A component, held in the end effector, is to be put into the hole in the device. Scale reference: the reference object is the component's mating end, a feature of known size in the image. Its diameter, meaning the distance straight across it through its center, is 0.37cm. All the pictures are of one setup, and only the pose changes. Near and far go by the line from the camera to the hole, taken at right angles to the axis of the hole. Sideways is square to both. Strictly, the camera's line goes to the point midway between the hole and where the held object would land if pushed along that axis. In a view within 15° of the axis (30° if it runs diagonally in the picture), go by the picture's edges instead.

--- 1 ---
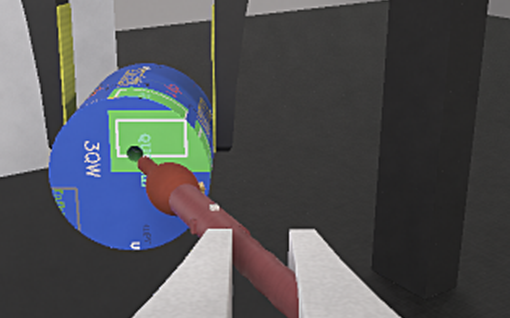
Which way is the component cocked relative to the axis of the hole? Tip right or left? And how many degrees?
left, 19.2°

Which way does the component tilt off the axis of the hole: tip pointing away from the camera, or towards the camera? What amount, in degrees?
away, 11.0°

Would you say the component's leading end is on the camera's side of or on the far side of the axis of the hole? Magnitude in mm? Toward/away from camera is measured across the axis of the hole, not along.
camera's side, 2 mm

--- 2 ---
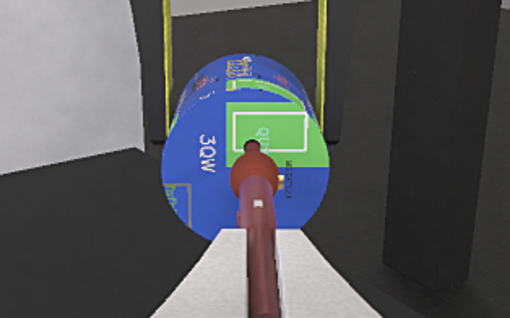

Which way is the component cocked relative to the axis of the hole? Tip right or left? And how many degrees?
left, 0.3°

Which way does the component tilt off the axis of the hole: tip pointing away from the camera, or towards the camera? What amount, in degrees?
0.0°

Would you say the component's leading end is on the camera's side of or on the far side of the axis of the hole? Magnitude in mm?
0 mm

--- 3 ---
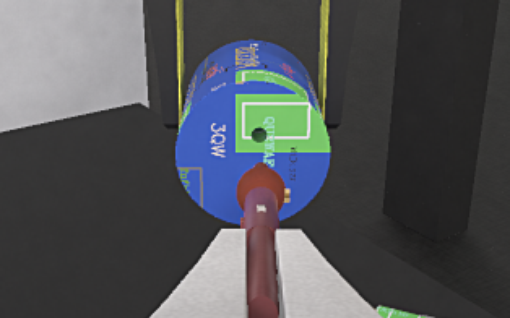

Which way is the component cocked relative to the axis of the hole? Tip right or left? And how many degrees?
right, 0.7°

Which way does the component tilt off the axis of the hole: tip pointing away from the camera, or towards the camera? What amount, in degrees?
away, 8.6°

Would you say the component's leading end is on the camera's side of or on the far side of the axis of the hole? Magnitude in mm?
far side, 3 mm
